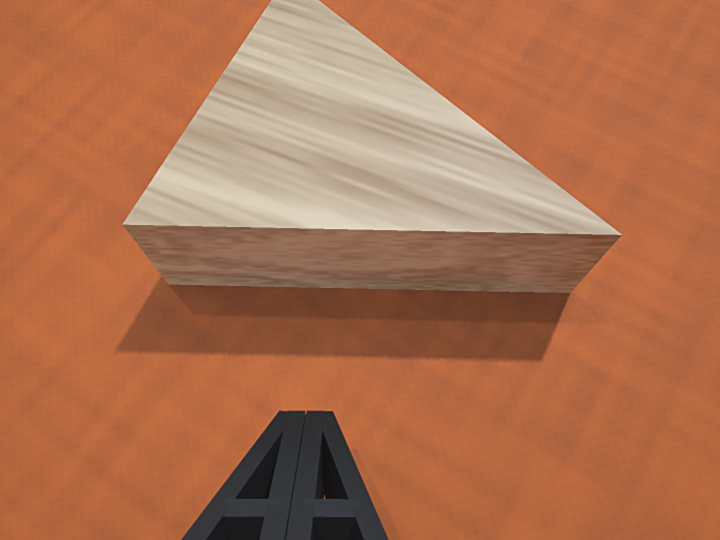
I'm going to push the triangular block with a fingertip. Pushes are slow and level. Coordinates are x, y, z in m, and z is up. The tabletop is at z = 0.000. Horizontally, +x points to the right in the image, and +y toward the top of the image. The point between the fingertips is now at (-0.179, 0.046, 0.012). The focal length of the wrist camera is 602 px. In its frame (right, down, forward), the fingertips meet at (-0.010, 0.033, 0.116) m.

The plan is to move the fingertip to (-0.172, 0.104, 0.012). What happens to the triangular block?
It slides along with almost no turn.
